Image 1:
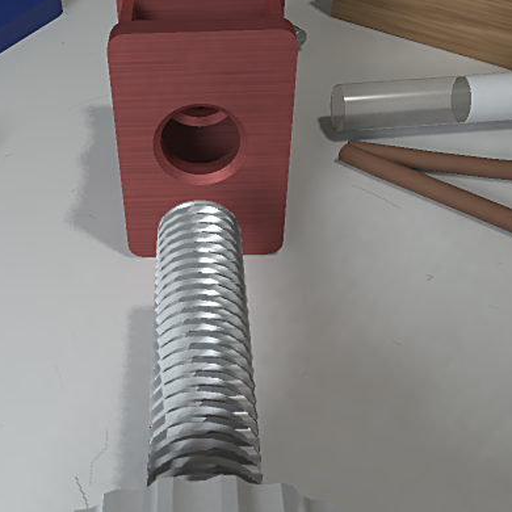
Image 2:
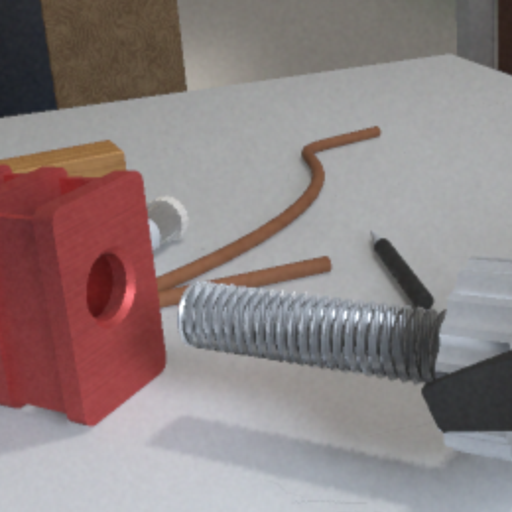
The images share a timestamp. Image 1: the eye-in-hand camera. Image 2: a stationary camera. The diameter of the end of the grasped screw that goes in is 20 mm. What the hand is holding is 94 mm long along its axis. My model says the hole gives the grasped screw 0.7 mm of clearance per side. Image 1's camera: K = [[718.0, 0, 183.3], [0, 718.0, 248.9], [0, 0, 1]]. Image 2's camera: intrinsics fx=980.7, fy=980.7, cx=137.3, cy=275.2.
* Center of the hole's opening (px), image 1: x=200, y=146
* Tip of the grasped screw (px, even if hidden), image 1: x=198, y=231
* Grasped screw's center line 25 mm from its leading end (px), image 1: x=200, y=307
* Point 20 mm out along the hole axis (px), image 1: x=201, y=191
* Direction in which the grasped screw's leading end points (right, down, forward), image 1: [0.00, -0.66, 0.75]
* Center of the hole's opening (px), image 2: x=111, y=287
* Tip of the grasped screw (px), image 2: x=193, y=313
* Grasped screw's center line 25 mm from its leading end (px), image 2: x=270, y=324
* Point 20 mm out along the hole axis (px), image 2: x=165, y=295
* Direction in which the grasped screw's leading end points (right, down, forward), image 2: [-0.82, -0.10, 0.57]
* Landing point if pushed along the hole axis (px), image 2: x=111, y=302
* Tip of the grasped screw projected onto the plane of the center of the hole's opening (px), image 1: x=197, y=159
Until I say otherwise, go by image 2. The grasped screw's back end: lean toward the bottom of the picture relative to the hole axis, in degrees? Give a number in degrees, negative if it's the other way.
0
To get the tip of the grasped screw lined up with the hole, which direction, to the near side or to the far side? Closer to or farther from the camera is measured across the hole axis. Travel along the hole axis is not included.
Near side
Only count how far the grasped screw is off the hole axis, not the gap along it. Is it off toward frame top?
No
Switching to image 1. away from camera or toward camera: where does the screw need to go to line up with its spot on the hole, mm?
toward camera, 4.4 mm
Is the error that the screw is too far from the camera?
Yes
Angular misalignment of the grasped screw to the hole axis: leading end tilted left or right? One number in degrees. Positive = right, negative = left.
0
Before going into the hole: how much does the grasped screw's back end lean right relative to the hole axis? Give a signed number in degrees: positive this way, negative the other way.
0
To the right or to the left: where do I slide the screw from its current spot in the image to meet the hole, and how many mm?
To the right, 0.9 mm
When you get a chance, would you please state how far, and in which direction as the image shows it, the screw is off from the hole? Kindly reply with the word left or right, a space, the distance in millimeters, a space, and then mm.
left 0.9 mm
